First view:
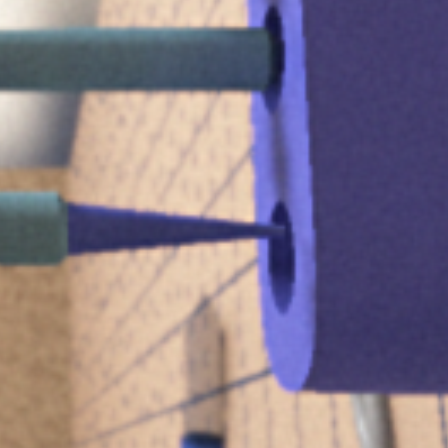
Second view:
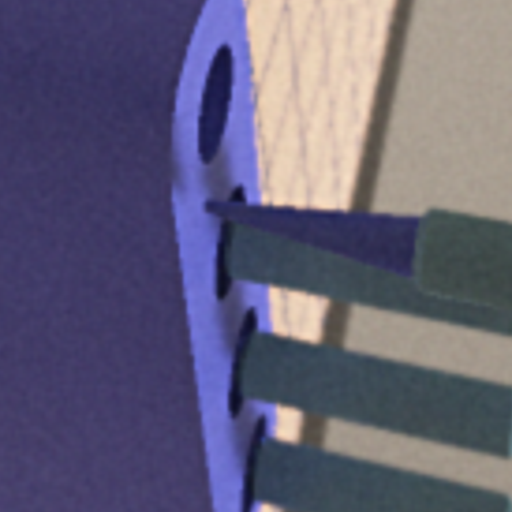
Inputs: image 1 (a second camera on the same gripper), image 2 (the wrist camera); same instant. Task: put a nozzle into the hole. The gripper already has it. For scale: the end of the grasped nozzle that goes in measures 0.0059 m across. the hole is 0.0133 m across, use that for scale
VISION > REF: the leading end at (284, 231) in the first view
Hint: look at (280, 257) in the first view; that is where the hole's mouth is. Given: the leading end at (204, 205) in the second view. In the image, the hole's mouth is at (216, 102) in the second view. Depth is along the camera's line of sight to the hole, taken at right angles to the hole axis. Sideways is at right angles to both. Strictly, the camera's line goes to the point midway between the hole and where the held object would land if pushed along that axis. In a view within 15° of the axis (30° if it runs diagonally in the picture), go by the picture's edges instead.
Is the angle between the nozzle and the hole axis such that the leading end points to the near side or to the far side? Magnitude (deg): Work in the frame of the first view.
0 deg
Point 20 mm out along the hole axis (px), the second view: (388, 132)
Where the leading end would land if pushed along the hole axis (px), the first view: (306, 231)
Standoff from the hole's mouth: 2.3 mm
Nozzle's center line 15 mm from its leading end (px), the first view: (140, 230)

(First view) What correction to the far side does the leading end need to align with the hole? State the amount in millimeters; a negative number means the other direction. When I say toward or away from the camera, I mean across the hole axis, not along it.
+11.7
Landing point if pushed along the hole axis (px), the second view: (184, 201)
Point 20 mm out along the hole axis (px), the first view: (106, 255)

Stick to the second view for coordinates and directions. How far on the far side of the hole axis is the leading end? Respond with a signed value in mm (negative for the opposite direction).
-5.9
